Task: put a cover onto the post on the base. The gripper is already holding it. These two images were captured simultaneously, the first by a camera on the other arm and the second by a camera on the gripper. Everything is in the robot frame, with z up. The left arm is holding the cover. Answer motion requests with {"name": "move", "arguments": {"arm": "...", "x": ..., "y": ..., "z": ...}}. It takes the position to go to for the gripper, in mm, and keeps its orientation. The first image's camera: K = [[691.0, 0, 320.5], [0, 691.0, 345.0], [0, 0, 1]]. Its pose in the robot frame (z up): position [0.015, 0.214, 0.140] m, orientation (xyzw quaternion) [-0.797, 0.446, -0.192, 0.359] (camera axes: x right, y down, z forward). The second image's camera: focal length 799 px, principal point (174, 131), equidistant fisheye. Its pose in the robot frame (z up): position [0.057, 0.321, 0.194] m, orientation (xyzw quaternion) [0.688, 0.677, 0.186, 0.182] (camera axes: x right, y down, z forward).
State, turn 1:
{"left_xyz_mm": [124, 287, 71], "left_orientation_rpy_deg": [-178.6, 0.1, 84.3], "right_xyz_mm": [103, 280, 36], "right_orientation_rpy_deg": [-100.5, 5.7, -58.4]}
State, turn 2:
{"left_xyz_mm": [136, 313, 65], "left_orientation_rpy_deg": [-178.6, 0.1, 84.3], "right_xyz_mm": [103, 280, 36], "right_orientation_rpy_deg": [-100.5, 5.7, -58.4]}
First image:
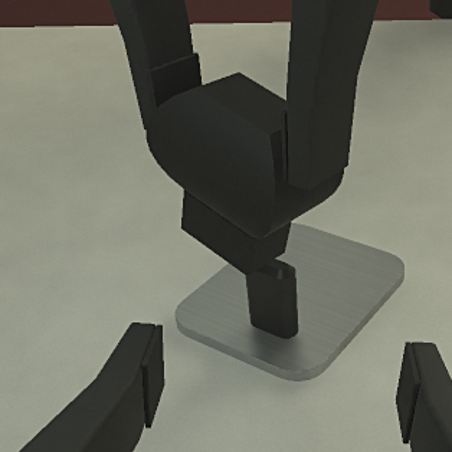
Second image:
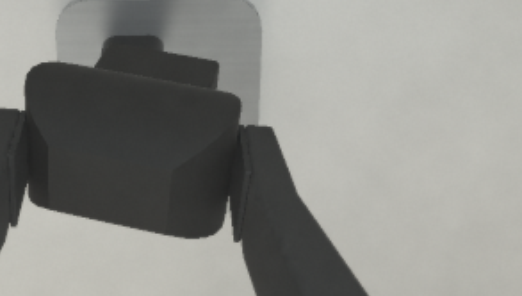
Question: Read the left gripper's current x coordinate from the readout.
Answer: 136

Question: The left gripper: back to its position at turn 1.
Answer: {"name": "move", "arguments": {"arm": "left", "x": 124, "y": 287, "z": 71}}

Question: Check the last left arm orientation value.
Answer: [-178.6, 0.1, 84.3]
